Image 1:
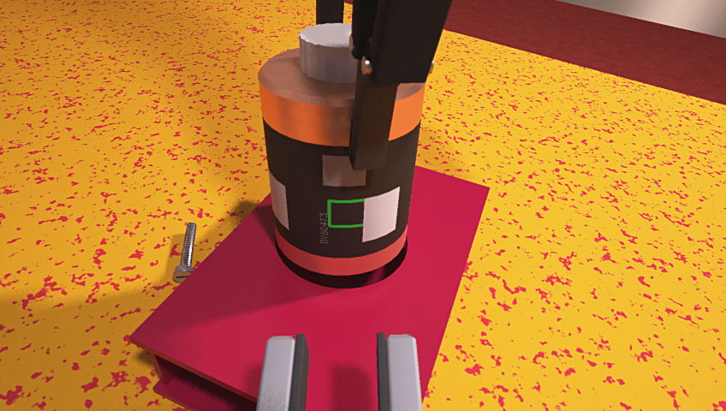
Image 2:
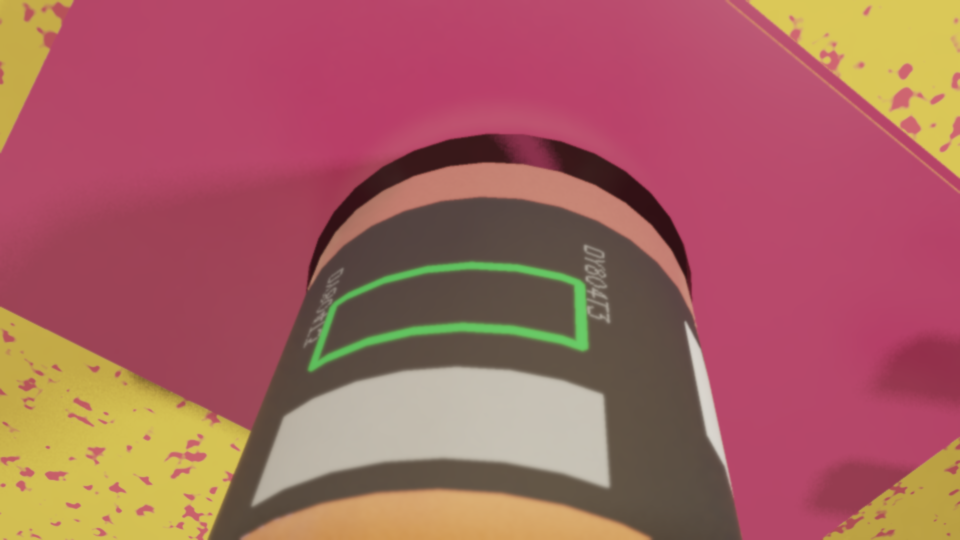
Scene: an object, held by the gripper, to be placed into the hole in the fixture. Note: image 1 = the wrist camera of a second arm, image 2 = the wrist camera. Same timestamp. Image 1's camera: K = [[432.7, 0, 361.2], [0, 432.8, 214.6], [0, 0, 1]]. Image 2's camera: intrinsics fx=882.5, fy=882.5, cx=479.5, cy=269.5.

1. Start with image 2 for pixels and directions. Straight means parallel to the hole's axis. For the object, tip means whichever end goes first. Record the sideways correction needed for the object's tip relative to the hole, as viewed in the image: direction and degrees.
Left, 4°

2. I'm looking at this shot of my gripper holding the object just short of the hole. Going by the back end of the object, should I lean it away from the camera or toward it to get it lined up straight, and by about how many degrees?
Toward the camera, 2°
